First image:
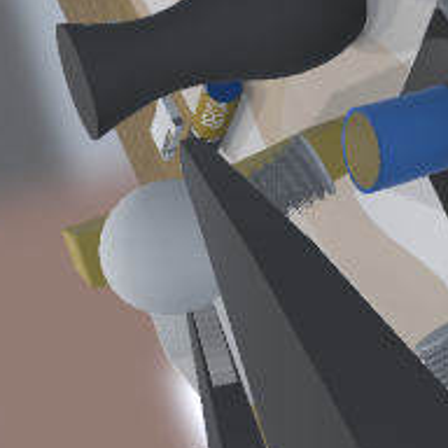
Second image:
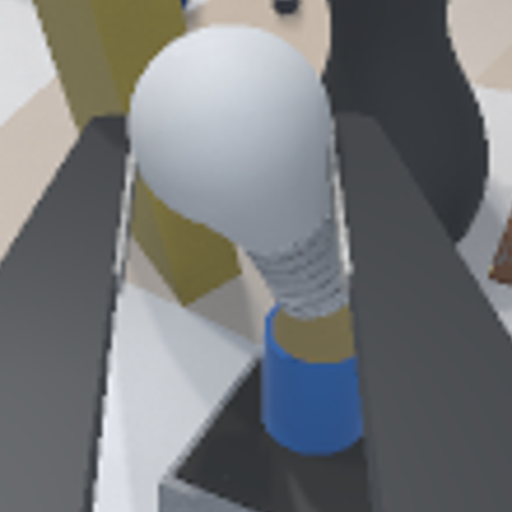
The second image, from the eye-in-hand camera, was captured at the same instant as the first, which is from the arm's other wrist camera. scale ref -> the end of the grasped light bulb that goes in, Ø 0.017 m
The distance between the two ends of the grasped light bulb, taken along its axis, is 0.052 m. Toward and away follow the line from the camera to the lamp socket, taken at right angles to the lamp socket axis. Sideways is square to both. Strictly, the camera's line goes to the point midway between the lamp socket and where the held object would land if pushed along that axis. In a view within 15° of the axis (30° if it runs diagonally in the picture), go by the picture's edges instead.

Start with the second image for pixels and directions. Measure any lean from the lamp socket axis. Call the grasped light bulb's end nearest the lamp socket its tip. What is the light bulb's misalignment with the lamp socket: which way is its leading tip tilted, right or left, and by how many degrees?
Right, 26 degrees
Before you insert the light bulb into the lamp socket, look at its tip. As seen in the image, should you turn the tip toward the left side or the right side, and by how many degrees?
The left side, 26 degrees
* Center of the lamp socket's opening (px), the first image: [361, 150]
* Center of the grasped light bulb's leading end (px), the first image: [318, 162]
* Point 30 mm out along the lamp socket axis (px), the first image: [233, 178]
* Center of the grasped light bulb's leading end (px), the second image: [323, 284]
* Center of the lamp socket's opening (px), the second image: [321, 327]
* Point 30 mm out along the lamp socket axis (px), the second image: [330, 195]
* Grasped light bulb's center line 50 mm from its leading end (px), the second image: [189, 57]
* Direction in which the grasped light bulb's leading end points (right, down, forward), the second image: [0.44, 0.80, 0.41]
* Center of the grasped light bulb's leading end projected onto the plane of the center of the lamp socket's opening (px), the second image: [320, 329]
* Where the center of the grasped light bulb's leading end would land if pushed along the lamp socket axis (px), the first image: [361, 151]
